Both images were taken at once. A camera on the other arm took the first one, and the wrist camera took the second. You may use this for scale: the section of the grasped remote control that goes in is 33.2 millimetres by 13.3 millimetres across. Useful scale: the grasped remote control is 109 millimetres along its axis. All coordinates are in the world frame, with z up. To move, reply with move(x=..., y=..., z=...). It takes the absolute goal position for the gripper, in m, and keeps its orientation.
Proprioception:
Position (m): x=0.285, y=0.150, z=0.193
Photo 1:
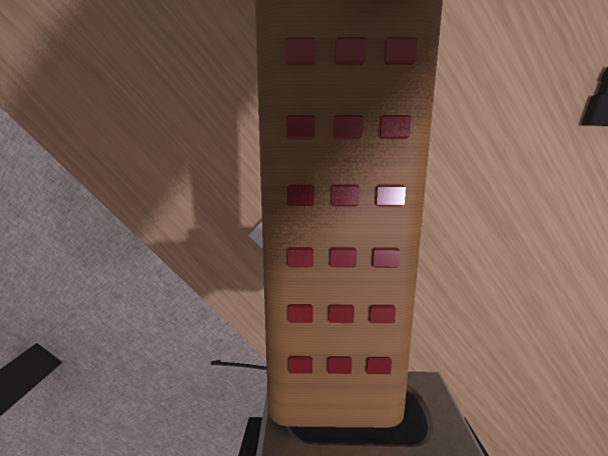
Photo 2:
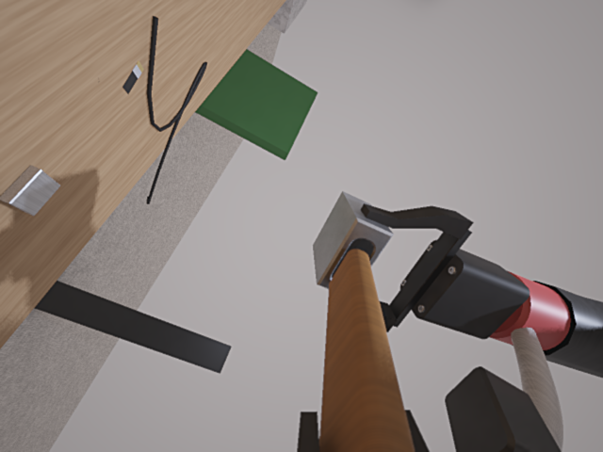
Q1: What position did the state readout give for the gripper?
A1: x=0.285, y=0.150, z=0.193
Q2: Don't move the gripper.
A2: move(x=0.285, y=0.150, z=0.193)
